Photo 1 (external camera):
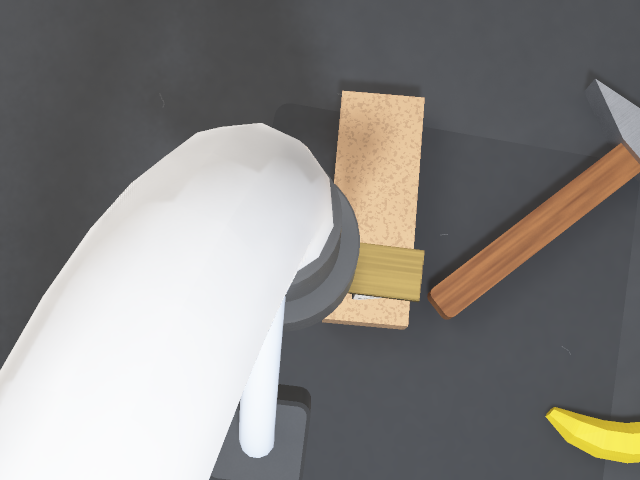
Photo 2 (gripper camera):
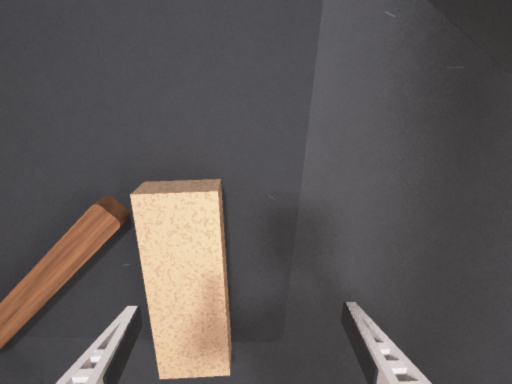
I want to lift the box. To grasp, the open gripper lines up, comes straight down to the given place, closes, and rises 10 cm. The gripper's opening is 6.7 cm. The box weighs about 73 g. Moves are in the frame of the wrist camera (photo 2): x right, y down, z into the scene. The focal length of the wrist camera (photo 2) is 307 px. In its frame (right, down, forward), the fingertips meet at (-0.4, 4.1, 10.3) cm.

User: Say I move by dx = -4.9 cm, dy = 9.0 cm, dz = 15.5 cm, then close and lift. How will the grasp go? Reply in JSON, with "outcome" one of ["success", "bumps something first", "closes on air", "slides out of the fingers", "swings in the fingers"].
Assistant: {"outcome": "success"}

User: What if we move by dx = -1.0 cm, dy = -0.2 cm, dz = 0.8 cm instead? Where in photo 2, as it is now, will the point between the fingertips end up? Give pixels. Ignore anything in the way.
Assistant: (215, 299)

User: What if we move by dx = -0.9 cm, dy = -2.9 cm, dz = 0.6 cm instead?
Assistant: (219, 224)

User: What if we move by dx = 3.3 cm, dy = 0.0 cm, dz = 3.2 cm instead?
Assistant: (321, 284)

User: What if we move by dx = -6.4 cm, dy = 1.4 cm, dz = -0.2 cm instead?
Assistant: (48, 359)

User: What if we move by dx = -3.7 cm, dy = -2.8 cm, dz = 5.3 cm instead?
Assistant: (175, 216)

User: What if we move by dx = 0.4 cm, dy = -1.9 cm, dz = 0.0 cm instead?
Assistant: (254, 257)

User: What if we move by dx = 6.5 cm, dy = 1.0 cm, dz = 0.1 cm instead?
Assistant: (434, 340)
